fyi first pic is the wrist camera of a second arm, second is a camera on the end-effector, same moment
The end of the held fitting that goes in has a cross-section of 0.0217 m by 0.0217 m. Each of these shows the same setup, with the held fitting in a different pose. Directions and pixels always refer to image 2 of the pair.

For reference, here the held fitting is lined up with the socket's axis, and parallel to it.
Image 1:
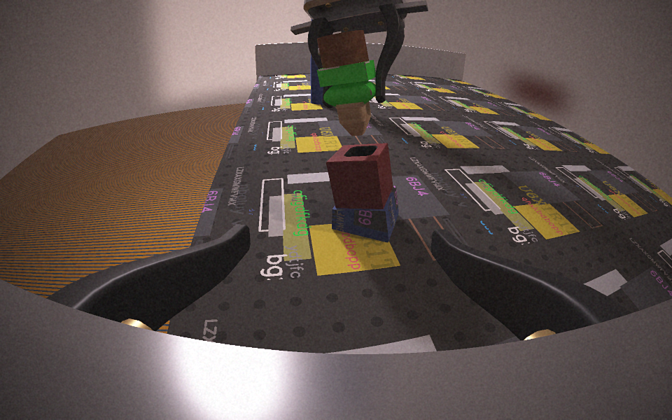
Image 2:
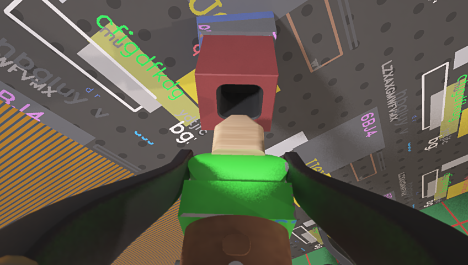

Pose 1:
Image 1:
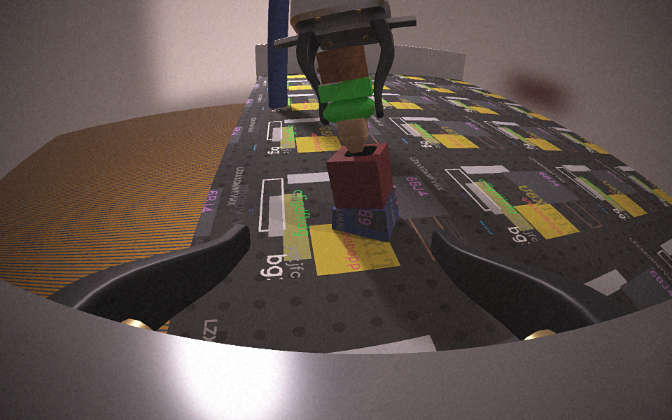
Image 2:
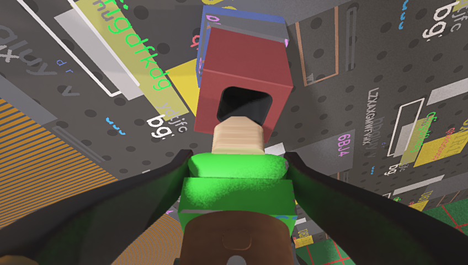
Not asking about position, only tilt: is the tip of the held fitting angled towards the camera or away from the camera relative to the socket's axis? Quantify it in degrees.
3° away
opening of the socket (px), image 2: (243, 109)

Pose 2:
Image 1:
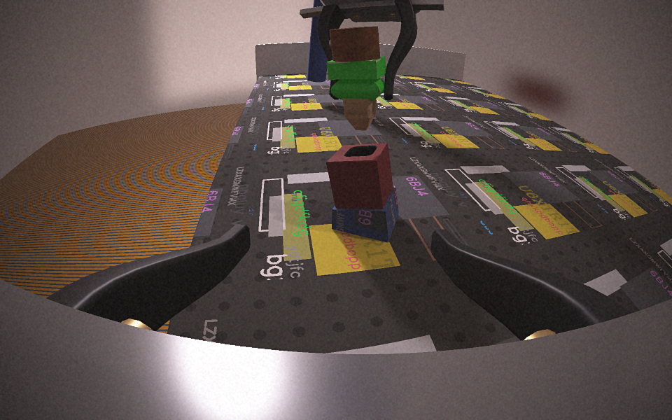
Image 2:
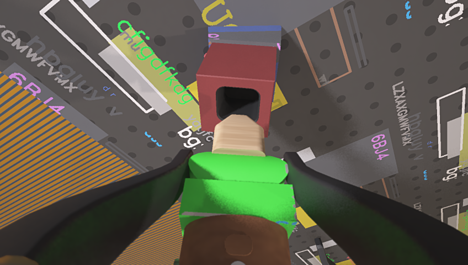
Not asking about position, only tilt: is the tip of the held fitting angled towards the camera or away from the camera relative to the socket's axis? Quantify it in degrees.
3° towards
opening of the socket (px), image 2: (237, 106)
